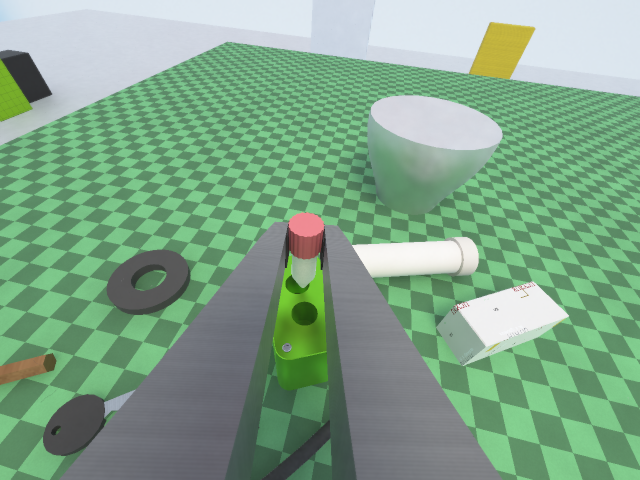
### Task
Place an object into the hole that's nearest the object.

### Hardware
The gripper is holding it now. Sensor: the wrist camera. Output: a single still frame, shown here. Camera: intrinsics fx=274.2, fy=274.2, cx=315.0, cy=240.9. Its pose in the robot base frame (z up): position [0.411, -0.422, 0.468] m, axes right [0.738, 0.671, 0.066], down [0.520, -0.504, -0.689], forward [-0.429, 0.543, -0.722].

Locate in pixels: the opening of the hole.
[297, 283]

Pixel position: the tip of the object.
[302, 285]

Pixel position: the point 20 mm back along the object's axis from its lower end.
[304, 261]

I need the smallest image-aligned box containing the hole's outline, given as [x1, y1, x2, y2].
[285, 273, 309, 294]

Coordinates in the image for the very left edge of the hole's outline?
[285, 283]

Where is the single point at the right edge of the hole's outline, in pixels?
[309, 284]

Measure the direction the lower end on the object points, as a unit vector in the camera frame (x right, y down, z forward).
[-0.07, 0.69, 0.72]

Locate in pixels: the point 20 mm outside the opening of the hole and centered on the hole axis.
[298, 260]

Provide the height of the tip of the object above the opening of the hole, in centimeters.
0.37

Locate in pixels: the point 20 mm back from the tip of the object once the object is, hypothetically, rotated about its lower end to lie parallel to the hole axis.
[304, 261]

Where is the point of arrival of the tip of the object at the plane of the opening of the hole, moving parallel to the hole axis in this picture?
[302, 289]

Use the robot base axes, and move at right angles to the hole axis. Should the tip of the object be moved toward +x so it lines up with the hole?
no

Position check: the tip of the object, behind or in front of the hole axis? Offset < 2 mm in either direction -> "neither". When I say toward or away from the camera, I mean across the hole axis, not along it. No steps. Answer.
in front

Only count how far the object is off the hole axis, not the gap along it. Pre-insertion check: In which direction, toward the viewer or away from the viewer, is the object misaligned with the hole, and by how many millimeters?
Toward the viewer, 3.7 mm

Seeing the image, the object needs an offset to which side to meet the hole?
The left

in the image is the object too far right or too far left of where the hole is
too far right

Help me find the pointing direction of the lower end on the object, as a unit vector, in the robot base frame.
[0.00, 0.00, -1.00]

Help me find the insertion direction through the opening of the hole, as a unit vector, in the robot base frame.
[0.00, 0.00, -1.00]
